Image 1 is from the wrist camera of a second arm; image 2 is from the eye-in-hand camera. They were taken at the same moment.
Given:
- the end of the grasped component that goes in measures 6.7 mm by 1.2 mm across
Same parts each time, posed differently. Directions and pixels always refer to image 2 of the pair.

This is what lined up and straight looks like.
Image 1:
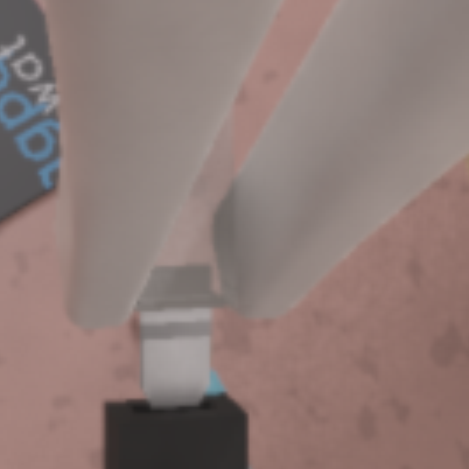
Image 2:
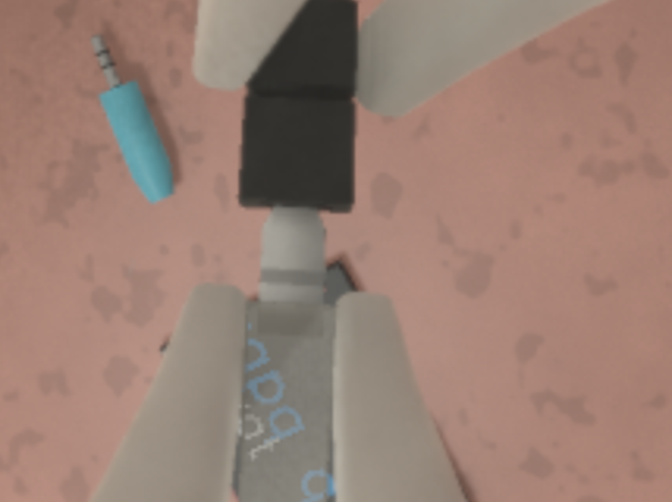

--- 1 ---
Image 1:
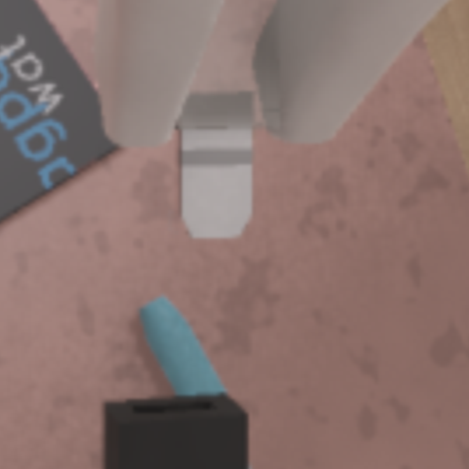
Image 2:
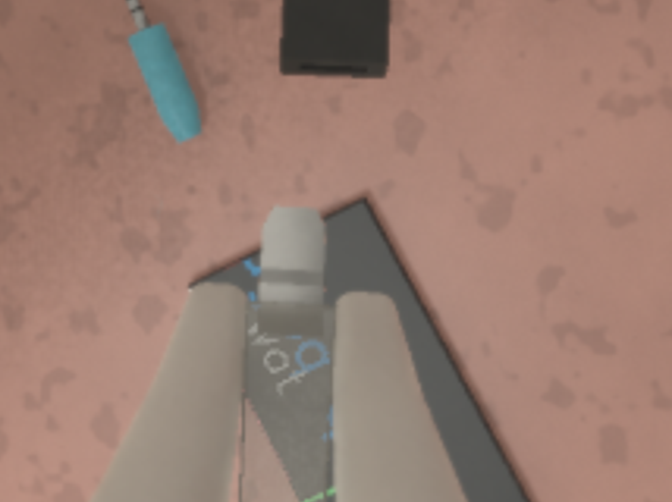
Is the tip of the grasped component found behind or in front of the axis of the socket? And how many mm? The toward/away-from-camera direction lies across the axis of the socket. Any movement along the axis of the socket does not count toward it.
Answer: in front, 0.8 mm

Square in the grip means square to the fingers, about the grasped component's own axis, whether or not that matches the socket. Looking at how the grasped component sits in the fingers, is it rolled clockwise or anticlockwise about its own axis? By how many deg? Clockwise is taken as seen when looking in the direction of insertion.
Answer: 0°

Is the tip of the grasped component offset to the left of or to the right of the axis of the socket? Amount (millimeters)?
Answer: left, 3.6 mm

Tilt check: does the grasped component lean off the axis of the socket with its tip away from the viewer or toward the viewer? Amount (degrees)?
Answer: 0°

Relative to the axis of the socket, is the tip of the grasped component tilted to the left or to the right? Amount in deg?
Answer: 0°
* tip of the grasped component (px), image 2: (295, 207)
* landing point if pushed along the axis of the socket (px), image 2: (301, 65)

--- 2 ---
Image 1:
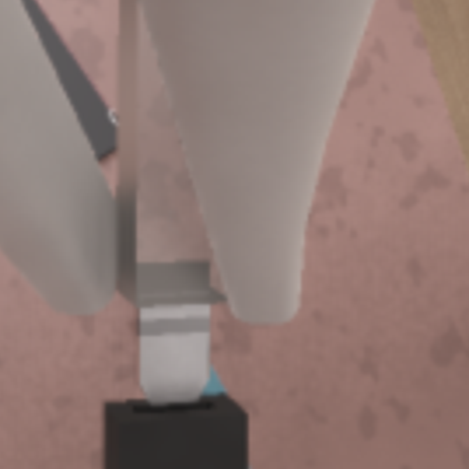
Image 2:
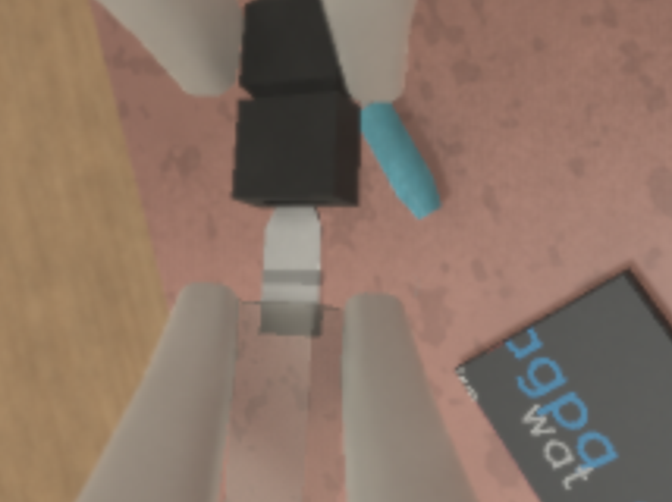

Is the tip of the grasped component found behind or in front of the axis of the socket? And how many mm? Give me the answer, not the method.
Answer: 0.0 mm

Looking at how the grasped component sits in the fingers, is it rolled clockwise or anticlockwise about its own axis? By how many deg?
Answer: anticlockwise, 27°

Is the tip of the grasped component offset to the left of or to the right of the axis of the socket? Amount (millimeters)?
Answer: right, 0.2 mm

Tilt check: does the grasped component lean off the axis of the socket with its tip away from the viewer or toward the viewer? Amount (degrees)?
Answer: 0°

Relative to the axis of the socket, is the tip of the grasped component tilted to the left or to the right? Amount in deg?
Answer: 0°
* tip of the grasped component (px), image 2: (296, 207)
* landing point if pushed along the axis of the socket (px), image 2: (296, 202)

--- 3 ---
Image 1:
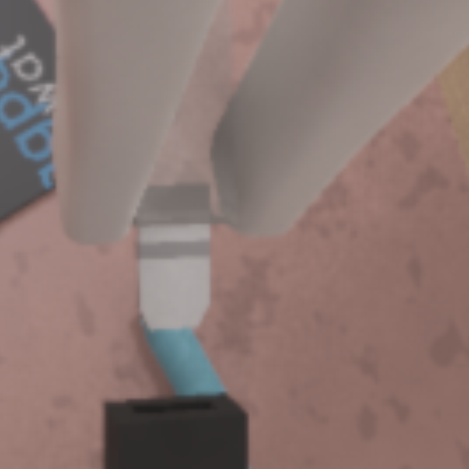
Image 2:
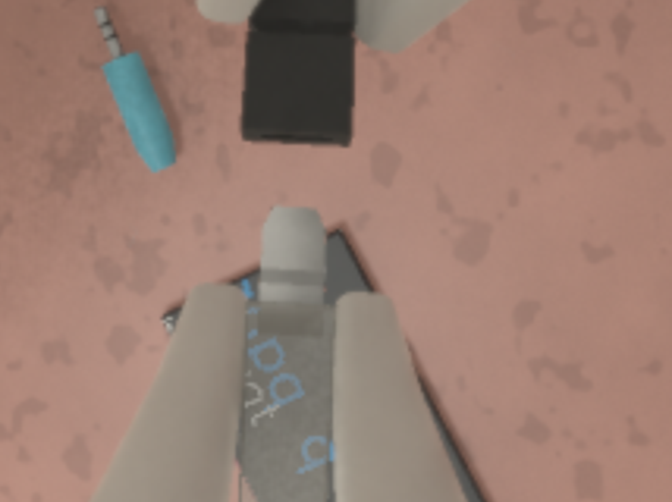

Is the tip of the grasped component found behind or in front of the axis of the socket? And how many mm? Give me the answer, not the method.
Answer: in front, 0.4 mm

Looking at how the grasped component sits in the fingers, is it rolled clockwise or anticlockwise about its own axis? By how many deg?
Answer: 0°

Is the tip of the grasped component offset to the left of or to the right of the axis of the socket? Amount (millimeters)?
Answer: right, 0.2 mm

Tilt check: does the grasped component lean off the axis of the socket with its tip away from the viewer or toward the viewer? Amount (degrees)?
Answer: 0°

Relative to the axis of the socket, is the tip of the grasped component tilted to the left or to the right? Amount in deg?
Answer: 0°
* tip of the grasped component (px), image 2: (295, 207)
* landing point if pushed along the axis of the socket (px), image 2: (298, 137)

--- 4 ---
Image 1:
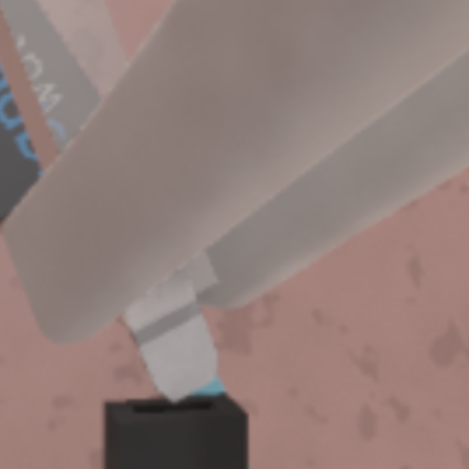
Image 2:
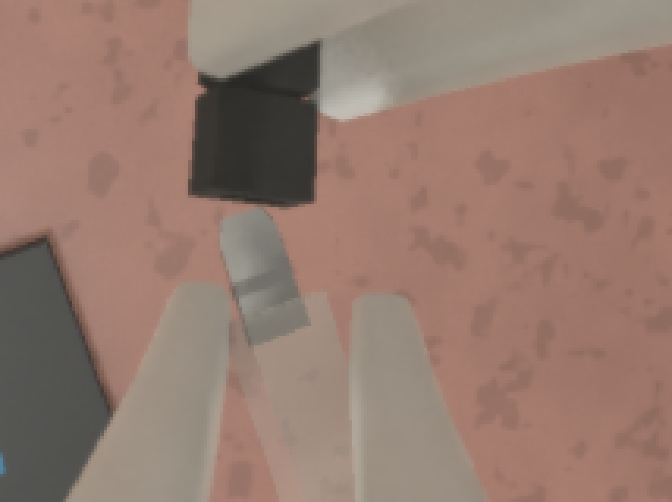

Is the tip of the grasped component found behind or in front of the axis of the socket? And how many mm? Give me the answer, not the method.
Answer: in front, 1.3 mm

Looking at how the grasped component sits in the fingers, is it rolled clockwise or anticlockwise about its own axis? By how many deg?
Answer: clockwise, 22°

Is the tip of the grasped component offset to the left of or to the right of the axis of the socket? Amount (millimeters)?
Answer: left, 1.1 mm

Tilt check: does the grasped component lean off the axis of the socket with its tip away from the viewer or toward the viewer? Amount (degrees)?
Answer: toward, 6°

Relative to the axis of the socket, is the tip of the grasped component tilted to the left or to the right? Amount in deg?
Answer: left, 22°
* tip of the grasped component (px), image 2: (240, 213)
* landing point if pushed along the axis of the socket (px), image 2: (241, 196)
